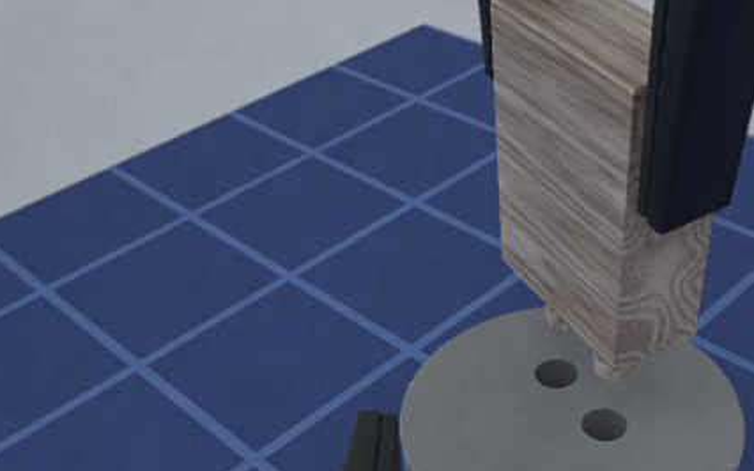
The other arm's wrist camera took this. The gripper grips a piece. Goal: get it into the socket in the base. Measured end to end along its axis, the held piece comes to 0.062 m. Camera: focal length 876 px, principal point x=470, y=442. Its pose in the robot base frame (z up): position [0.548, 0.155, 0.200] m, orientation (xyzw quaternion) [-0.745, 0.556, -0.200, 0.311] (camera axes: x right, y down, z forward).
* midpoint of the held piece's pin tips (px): x=590, y=343
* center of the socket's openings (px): x=579, y=398
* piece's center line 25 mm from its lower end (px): x=595, y=237
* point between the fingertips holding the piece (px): x=596, y=131
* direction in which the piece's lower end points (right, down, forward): [0.07, 0.68, 0.73]
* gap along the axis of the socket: 12 mm
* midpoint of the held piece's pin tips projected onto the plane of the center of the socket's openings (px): x=587, y=385
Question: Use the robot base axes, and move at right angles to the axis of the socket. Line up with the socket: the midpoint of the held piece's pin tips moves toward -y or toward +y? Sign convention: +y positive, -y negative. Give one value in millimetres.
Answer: 1
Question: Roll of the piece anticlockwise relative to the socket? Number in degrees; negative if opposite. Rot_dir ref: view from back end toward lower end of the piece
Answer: -1
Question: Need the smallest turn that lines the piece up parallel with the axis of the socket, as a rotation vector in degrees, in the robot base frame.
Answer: [1, 1, 0]
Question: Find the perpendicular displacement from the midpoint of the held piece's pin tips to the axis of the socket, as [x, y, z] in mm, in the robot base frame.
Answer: [-4.2, 0.8, 0.0]
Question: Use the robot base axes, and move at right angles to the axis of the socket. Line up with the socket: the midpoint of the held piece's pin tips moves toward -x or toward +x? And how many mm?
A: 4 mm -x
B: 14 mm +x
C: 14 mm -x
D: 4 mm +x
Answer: A
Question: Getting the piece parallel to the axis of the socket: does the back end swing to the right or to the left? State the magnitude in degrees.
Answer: right, 1°
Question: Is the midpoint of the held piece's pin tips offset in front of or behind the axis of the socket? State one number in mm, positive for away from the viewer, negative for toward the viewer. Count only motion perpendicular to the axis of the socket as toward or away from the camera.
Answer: 4
